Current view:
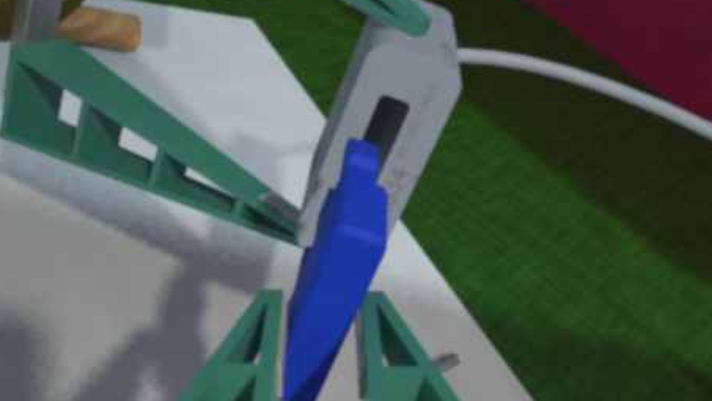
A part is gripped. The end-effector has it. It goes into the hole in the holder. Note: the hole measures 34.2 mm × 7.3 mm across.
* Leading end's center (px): (338, 204)
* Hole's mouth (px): (368, 163)
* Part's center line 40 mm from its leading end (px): (323, 311)
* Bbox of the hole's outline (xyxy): [328, 93, 411, 226]
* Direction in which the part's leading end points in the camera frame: [0.10, -0.54, 0.83]
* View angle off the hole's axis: 26.0°
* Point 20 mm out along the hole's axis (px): (364, 204)
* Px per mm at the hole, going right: 4.3
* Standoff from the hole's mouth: 2.8 cm
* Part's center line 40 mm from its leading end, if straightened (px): (320, 318)
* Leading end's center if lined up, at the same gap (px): (362, 222)
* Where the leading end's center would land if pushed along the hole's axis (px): (346, 147)
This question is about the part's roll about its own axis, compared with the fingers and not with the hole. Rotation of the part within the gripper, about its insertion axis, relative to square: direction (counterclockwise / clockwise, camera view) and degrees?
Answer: clockwise, 19.0°
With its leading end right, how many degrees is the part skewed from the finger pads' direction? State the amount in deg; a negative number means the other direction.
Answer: 3.9
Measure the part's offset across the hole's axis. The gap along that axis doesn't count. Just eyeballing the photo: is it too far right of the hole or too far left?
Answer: It's too far left.
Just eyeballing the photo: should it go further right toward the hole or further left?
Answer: It should go further right.
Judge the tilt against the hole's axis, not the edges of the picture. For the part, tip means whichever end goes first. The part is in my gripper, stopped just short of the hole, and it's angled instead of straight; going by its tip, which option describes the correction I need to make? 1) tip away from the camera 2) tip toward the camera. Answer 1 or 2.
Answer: 2
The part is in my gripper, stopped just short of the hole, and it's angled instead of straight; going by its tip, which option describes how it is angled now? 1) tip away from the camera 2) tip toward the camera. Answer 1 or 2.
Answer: 1
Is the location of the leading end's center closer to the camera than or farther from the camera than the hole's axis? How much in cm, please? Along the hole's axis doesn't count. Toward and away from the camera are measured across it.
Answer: Closer, 0.3 cm
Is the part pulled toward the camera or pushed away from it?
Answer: pulled
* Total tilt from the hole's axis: 2.3°
